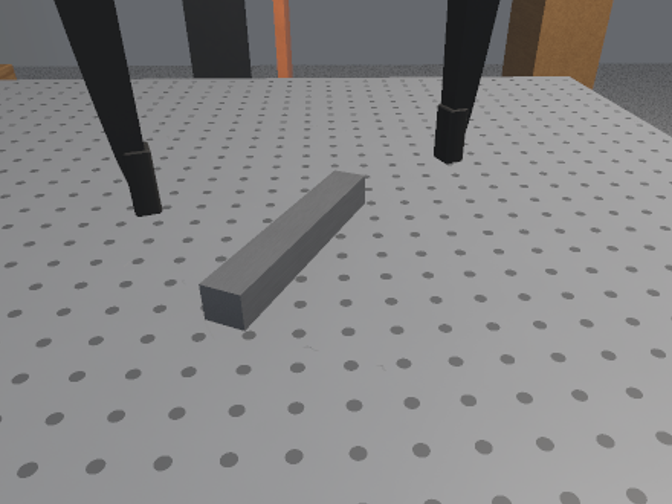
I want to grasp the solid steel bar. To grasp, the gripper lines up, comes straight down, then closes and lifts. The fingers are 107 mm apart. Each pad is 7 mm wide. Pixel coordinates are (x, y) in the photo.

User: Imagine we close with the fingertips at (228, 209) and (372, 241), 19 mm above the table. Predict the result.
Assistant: It's held firmly, and lifts cleanly.
